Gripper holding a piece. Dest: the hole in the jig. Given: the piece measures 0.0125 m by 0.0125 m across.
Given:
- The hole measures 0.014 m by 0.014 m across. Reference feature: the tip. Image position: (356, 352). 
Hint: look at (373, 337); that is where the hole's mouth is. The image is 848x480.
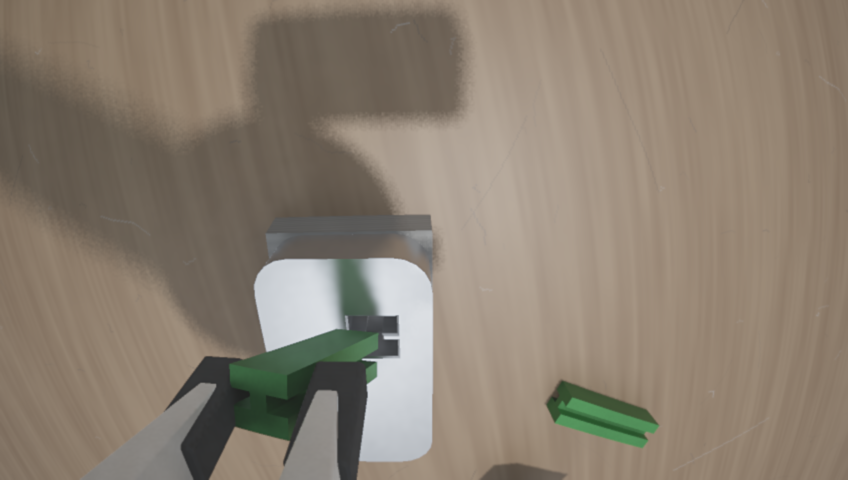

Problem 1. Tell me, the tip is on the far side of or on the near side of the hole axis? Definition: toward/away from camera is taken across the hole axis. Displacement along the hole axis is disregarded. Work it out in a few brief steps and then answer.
Tip at (356, 352), hole at (373, 337)
Gap along the axis ≈ 6.6 mm
Pushed straight in, it lands at (358, 339)
Its miss has a component of 3.9 px to the far side
Scale that way ≈ 2.82 px/mm
Offset = 3.9 / 2.82 = 1.4 mm
Answer: far side
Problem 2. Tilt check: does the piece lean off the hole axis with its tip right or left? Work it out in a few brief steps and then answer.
Tip at (356, 352)
30 mm back along its center line: (304, 379)
If it were straight, that would be at (343, 430)
The difference has a component of 44.4 px left
At about 4.57 px/mm, that's 44.4 / 4.57 = 9.7 mm
Its rear end leans asin(9.7 / 30) = 19° that way, so its tip points right
Answer: right
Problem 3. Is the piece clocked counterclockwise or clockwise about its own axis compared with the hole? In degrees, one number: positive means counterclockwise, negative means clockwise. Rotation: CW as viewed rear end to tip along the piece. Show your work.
Across its tip, its midline runs from (356, 374) to (356, 330)
Matched to the hole, that would run from (356, 374) to (356, 330)
So it's rolled about 0°
Answer: 0
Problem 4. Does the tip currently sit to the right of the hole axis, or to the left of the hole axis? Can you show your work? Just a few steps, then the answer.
Tip at (356, 352), hole at (373, 337)
Gap along the axis ≈ 6.6 mm
Pushed straight in, it lands at (358, 339)
Its miss has a component of 14.3 px left
Scale that way ≈ 3.46 px/mm
Offset = 14.3 / 3.46 = 4.1 mm
Answer: left
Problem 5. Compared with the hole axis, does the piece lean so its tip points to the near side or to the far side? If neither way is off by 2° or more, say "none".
far side
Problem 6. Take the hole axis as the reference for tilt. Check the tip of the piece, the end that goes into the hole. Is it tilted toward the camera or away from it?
Away from it
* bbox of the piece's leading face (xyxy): [335, 329, 378, 376]
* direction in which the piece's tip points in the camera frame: [0.23, 0.05, 0.97]
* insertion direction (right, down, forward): [-0.03, -0.35, 0.93]
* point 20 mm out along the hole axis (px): (367, 381)
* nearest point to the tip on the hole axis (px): (371, 351)
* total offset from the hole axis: 4.4 mm
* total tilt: 28°
